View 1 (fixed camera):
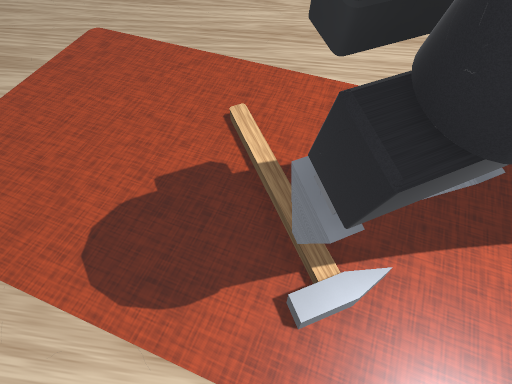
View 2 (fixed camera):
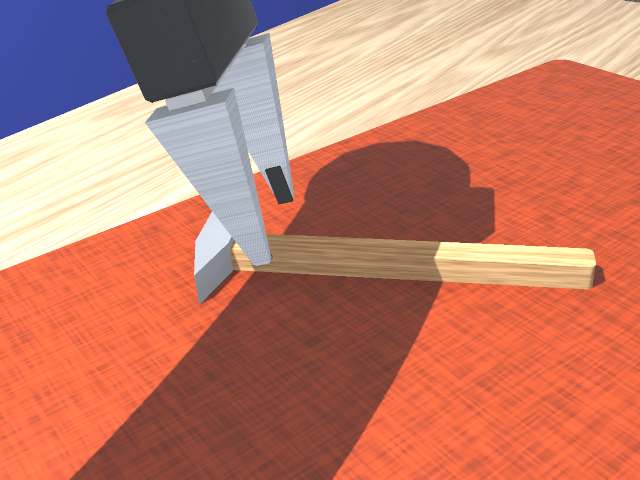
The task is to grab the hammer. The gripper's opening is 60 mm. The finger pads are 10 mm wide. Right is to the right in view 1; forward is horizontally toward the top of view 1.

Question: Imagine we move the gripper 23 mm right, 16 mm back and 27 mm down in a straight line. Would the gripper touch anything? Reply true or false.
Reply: true
